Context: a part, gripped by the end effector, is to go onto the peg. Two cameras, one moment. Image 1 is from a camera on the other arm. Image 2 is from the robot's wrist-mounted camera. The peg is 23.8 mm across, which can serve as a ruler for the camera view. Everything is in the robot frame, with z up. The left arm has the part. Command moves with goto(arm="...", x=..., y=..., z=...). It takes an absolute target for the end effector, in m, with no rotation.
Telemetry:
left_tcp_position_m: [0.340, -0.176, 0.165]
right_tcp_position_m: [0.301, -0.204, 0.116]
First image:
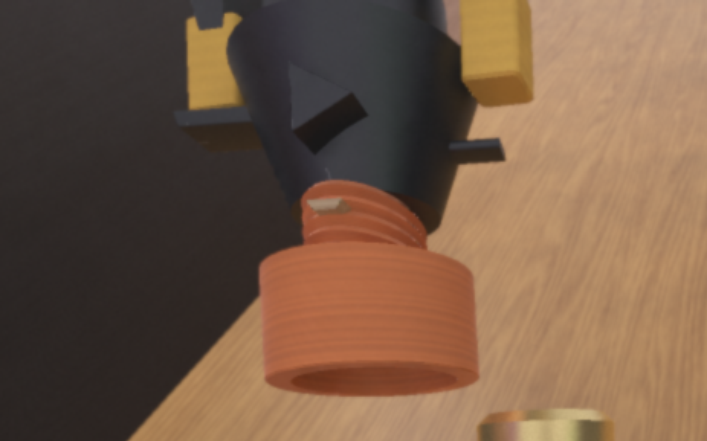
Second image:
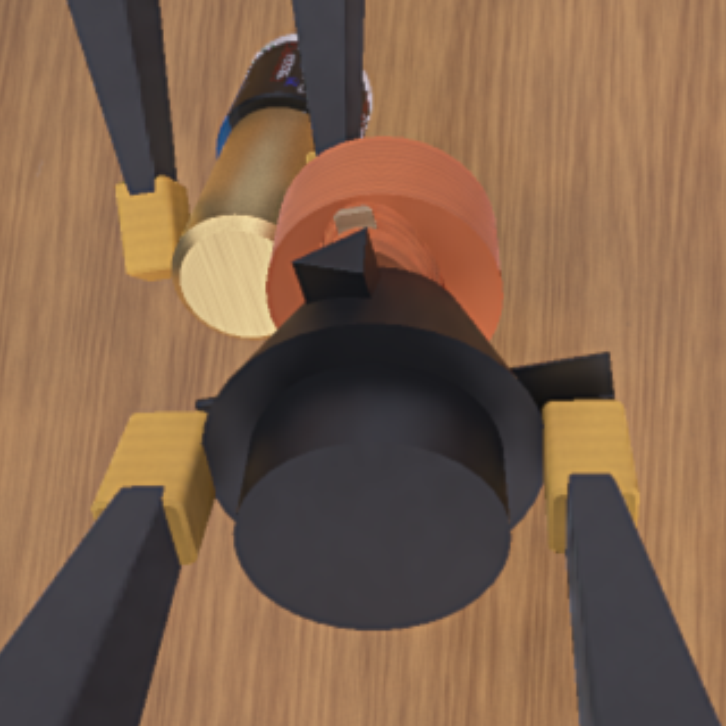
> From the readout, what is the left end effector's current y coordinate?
-0.176 m
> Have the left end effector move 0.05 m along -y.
goto(arm="left", x=0.340, y=-0.226, z=0.165)
